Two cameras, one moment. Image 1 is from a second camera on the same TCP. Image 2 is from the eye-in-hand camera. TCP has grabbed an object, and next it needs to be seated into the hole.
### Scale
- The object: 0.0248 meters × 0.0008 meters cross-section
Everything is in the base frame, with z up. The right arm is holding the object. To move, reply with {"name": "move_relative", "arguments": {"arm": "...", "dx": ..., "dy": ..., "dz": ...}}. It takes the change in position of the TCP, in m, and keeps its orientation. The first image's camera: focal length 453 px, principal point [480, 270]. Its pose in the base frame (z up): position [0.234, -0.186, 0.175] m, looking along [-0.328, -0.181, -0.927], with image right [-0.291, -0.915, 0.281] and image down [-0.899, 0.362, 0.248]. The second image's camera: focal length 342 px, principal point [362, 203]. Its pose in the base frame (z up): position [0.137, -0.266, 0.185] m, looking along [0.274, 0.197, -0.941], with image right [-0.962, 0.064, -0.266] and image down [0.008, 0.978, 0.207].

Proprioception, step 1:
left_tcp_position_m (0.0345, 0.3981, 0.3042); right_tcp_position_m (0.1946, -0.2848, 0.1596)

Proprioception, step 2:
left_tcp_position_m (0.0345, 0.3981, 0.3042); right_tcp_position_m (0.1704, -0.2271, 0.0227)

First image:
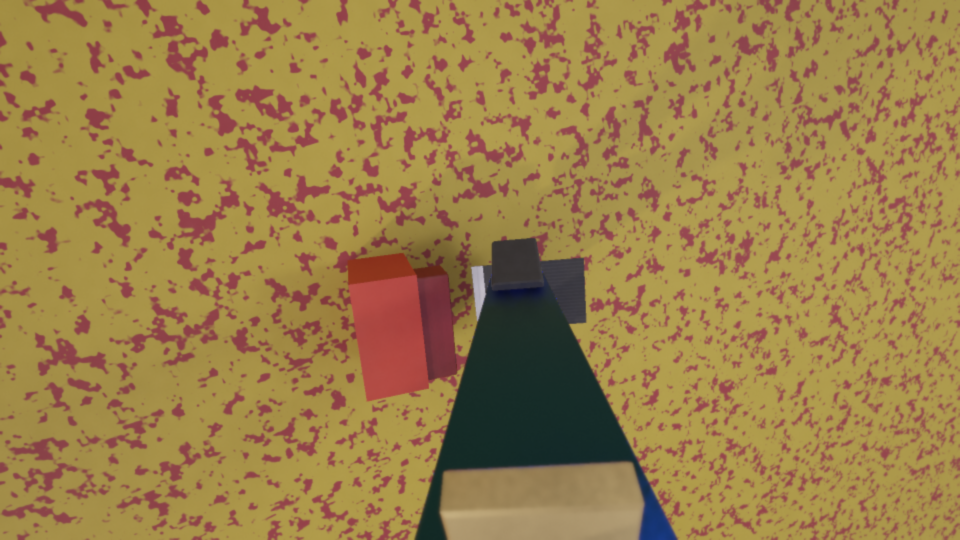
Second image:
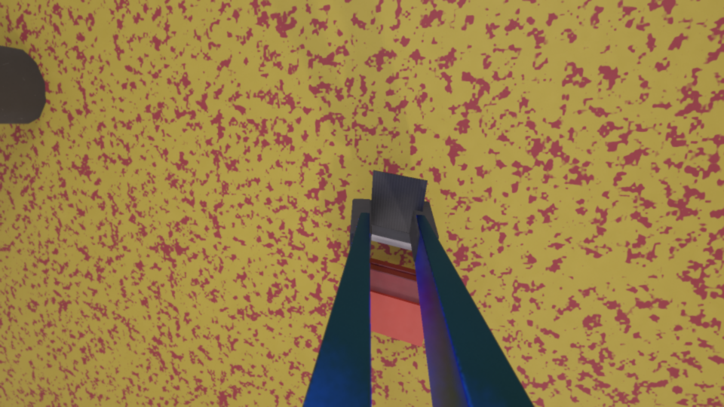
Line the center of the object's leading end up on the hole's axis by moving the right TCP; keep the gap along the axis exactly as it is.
{"name": "move_relative", "arguments": {"arm": "right", "dx": -0.0046, "dy": 0.0011, "dz": 0.0035}}
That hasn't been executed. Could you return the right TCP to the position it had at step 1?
{"name": "move_relative", "arguments": {"arm": "right", "dx": 0.0242, "dy": -0.0577, "dz": 0.1369}}
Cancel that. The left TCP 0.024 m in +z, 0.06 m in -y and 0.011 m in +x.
{"name": "move_relative", "arguments": {"arm": "left", "dx": 0.0110, "dy": -0.0600, "dz": 0.0240}}
